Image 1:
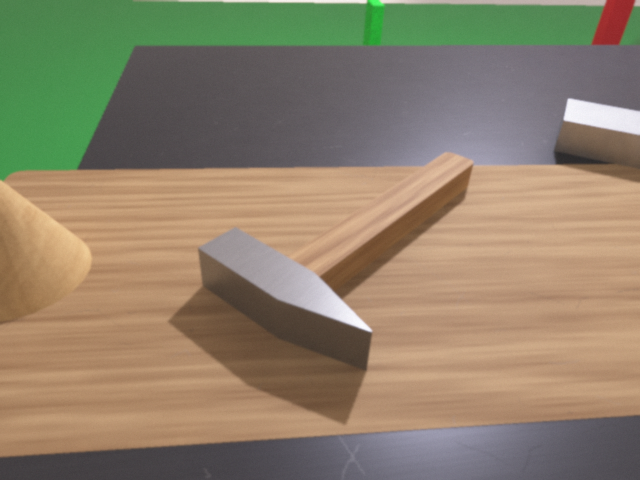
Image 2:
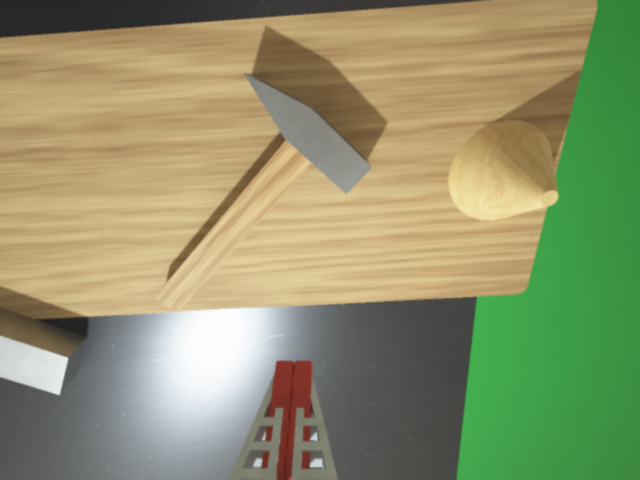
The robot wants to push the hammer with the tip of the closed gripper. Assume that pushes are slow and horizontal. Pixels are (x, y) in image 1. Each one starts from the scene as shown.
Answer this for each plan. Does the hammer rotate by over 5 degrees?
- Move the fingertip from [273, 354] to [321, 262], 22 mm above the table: Yes.
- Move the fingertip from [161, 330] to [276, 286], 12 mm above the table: No.
